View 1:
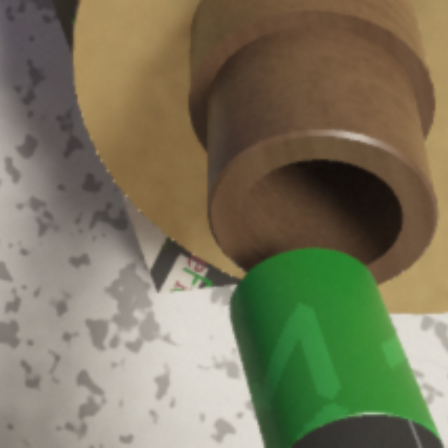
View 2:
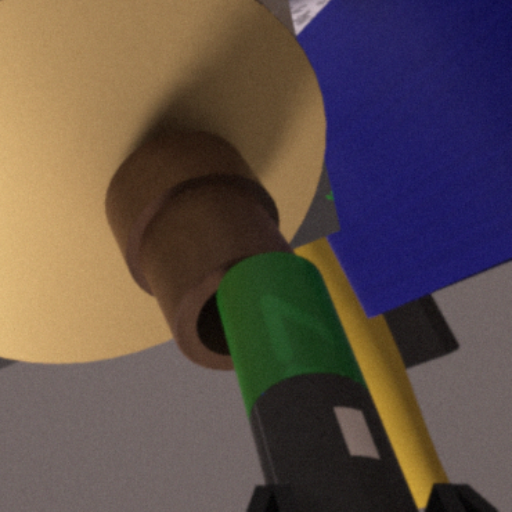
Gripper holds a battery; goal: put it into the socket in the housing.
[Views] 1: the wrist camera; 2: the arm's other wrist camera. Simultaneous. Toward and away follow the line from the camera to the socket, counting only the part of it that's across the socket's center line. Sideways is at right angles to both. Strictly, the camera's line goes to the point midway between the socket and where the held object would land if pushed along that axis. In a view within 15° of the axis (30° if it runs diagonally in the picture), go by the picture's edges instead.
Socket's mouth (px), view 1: (320, 218)
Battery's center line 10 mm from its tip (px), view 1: (329, 383)
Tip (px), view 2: (269, 289)
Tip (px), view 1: (302, 301)

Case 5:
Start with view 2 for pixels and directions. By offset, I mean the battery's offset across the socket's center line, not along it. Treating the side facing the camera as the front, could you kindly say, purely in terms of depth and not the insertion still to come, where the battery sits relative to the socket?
In front of it

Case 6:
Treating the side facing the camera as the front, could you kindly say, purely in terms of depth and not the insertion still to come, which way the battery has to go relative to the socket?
Toward the back
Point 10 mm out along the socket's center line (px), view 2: (277, 370)
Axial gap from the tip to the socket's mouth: 3.5 mm
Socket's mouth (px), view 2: (246, 315)
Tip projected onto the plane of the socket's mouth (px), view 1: (299, 274)

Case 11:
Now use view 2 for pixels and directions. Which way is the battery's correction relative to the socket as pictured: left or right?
Left
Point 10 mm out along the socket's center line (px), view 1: (329, 298)

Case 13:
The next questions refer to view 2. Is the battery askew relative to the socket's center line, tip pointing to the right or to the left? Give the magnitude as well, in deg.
Right, 11°
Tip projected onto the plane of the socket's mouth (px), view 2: (258, 272)

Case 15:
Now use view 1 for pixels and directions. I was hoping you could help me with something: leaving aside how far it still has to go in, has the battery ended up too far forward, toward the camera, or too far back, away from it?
back

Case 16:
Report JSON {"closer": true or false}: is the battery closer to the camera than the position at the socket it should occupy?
{"closer": false}
